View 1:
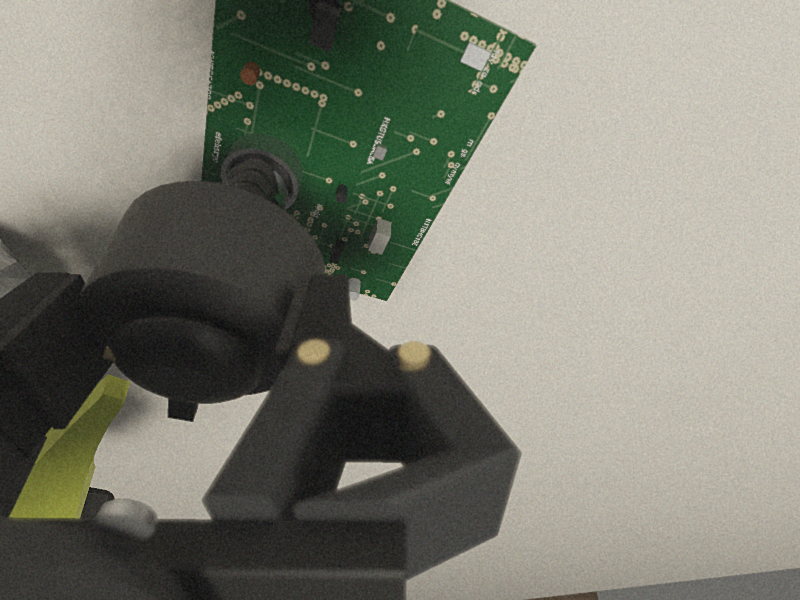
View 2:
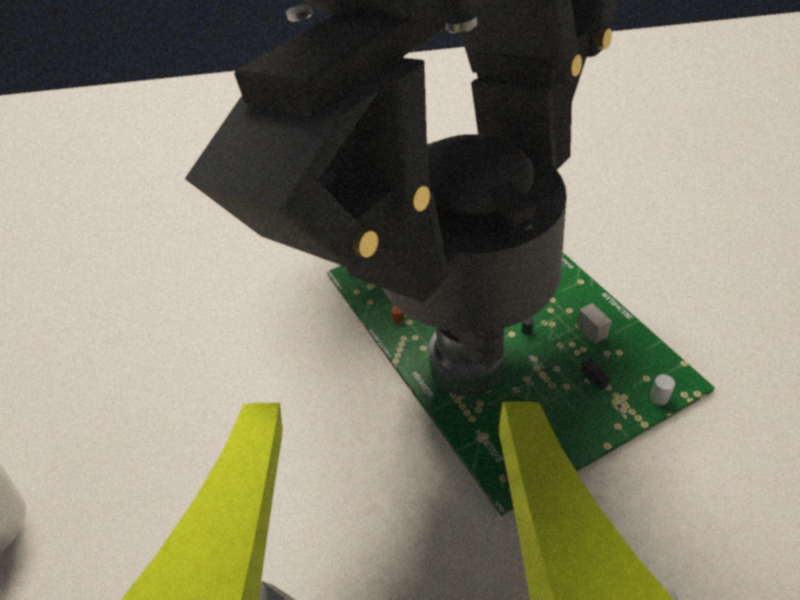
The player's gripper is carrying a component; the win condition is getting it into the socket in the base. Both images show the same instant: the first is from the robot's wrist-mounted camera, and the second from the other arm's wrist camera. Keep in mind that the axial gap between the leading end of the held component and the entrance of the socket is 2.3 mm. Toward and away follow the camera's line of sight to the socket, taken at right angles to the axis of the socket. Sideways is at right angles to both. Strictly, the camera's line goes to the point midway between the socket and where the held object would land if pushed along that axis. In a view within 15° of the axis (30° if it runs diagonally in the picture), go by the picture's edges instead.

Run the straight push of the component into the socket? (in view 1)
Yes. It's lined up and straight, so guide it straight in.
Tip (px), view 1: (258, 187)
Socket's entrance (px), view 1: (259, 183)
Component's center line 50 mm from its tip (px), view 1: (203, 325)
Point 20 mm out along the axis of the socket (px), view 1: (242, 227)
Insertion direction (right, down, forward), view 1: [0.01, -0.75, 0.66]
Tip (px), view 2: (466, 343)
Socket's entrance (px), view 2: (466, 348)
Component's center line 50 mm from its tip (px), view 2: (470, 206)
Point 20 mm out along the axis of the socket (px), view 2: (467, 301)
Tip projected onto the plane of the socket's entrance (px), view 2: (466, 348)
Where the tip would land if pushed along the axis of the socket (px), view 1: (259, 183)

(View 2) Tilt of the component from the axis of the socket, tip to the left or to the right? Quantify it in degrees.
0°
